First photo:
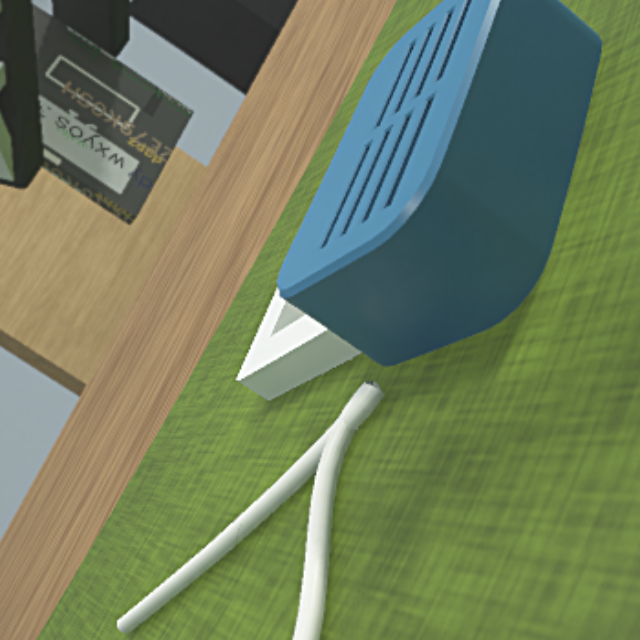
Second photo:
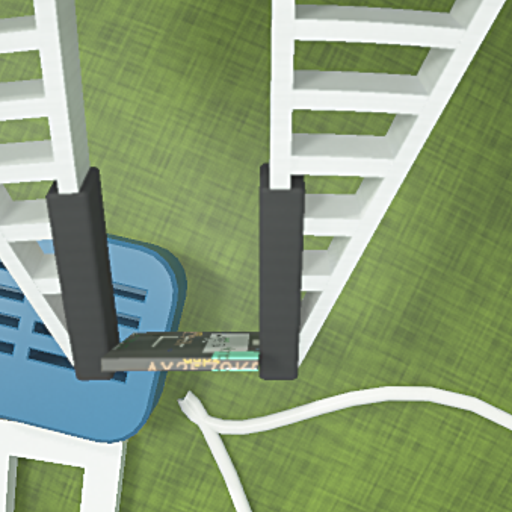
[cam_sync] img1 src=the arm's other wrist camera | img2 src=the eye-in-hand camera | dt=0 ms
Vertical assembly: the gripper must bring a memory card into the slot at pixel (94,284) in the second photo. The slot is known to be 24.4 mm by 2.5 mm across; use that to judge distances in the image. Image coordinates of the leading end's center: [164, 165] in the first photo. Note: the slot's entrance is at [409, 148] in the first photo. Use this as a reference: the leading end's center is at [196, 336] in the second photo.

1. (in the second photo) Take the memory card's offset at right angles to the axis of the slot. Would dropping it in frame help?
No

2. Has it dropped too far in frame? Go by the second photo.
Yes

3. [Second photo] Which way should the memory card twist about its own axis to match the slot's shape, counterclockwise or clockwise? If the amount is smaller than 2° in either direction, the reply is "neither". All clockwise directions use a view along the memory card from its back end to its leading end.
clockwise

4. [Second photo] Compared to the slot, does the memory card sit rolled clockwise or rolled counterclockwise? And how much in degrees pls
counterclockwise, 15°

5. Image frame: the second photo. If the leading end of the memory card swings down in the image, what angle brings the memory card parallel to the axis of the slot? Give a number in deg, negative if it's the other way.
0

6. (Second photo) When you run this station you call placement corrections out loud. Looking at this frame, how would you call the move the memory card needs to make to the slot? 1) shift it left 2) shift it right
1

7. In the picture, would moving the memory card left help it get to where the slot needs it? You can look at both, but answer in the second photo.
Yes
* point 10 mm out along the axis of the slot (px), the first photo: [360, 112]
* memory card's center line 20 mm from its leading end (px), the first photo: [44, 85]
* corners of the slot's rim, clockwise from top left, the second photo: [46, 267], [146, 291], [144, 301], [44, 278]
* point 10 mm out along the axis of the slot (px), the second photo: [85, 287]
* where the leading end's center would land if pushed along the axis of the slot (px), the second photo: [207, 319]
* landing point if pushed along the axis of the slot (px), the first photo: [345, 290]
